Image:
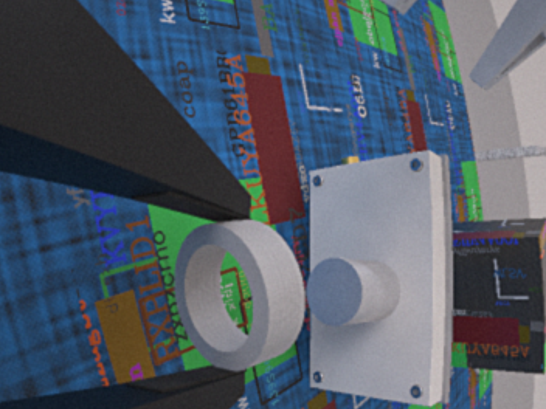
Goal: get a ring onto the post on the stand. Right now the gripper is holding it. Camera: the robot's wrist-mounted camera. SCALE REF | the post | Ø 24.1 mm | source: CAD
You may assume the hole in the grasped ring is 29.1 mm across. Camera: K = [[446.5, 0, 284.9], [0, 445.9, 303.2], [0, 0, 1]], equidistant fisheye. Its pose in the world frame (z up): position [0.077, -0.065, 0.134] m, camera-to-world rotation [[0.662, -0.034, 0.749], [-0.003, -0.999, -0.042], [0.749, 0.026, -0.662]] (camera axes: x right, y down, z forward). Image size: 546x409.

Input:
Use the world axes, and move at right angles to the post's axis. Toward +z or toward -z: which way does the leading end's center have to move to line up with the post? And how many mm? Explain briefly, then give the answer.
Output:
Move toward the bottom of the picture ≈ 1.0 mm, along [0.00, -1.00, 0.02]
Move away from the viewer ≈ -0.4 mm, along [0.00, -0.02, -1.00]
z: 1.0 × 0.02 + -0.4 × -1.0 = 0.4 mm
So: 0.4 mm +z

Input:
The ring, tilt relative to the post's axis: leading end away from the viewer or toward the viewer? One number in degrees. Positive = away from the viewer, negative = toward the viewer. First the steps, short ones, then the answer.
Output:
Leading end at (252, 290)
10 mm back along its center line: (225, 296)
If it were straight, that would be at (225, 290)
The difference has a component of 1.0 px away from the viewer
At about 2.42 px/mm, that's 1.0 / 2.42 = 0.4 mm
Its tail end leans asin(0.4 / 10) = 2° that way, so its leading end points toward the viewer
So: -2

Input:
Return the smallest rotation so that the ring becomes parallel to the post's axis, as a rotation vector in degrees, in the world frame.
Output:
[0, 2, -10]

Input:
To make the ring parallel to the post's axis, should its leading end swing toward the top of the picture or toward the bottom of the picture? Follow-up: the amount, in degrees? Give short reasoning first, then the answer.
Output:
Leading end at (252, 290)
10 mm back along its center line: (225, 296)
If it were straight, that would be at (225, 290)
The difference has a component of 6.2 px toward the bottom of the picture
At about 3.71 px/mm, that's 6.2 / 3.71 = 1.7 mm
Its tail end leans asin(1.7 / 10) = 10° that way, so its leading end points toward the top of the picture
So: 10 deg down

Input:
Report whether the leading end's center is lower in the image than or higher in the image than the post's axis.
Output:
Higher

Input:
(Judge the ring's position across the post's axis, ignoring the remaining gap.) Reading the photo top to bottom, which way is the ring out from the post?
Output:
Toward the top

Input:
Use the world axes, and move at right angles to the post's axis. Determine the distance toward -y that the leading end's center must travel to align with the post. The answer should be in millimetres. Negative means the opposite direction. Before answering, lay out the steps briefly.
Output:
Move toward the bottom of the picture ≈ 1.0 mm, along [0.00, -1.00, 0.02]
Move away from the viewer ≈ -0.4 mm, along [0.00, -0.02, -1.00]
y: 1.0 × -1.0 + -0.4 × -0.02 = -1.0 mm
So: 1.0
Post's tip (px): (333, 291)
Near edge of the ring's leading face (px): (304, 289)
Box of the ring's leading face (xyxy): [209, 219, 305, 357]
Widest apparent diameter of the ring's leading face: 140 px
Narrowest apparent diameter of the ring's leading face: 93 px
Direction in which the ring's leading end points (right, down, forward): [0.68, -0.20, 0.71]
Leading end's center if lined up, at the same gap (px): (253, 293)
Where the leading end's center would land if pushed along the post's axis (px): (332, 288)
